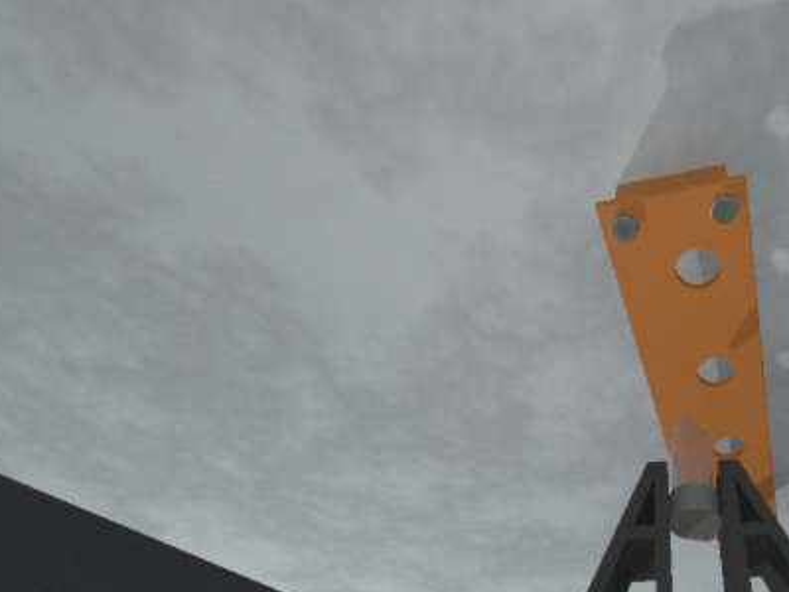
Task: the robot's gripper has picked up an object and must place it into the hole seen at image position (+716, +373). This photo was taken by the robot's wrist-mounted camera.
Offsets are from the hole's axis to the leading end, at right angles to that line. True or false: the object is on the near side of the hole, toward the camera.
False
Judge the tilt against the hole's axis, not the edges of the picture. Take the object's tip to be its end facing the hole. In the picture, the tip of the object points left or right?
left
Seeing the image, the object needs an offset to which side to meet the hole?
The right
